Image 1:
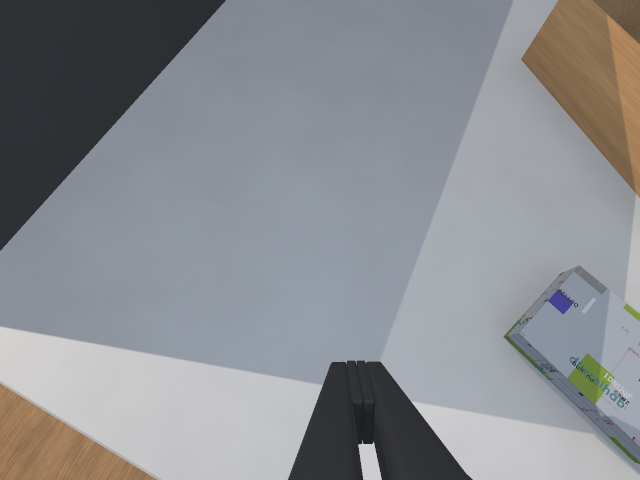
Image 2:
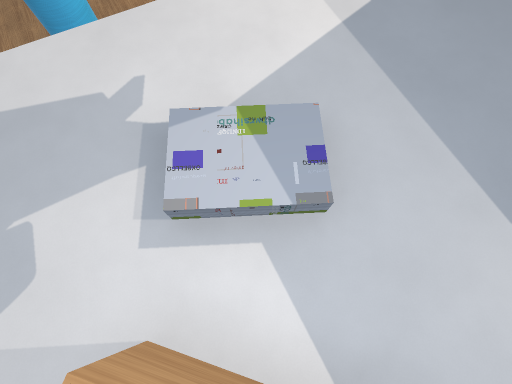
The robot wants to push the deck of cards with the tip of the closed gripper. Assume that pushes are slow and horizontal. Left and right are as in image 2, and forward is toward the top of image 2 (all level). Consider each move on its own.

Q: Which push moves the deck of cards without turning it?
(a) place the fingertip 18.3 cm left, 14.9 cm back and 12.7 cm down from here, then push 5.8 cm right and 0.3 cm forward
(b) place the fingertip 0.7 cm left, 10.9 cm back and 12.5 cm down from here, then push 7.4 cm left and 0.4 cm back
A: (a)
